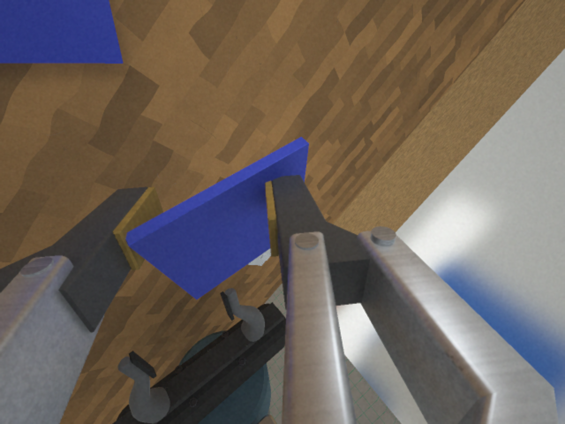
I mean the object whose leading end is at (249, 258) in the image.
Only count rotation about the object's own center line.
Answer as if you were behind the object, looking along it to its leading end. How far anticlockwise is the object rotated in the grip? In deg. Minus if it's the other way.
32
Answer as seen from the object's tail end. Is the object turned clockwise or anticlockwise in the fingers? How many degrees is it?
32° anticlockwise
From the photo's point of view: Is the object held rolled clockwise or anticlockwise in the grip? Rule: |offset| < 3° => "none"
anticlockwise
